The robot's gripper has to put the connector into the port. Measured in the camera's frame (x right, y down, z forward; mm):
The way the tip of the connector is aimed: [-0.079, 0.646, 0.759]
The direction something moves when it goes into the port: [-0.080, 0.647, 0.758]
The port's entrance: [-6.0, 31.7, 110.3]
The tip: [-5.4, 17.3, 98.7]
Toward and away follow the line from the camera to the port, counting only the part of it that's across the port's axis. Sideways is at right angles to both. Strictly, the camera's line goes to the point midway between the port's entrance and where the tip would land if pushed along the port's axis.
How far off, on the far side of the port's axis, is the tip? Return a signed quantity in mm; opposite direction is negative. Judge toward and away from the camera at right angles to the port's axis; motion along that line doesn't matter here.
3
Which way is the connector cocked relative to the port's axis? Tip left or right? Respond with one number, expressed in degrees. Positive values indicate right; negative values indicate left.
0
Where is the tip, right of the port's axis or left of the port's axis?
Left
